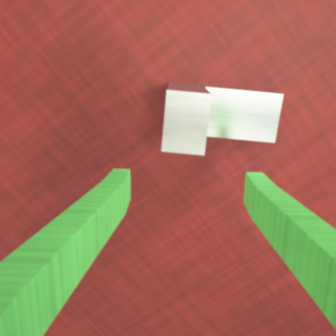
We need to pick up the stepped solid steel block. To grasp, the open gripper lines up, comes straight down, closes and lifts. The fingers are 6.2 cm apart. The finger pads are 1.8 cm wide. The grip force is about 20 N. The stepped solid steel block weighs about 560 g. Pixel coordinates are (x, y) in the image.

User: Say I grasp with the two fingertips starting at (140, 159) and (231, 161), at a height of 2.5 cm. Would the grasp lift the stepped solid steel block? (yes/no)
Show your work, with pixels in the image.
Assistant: Way in: clear.
Between the pads: nothing. They close 0.6 cm to the side of it.
Answer: no
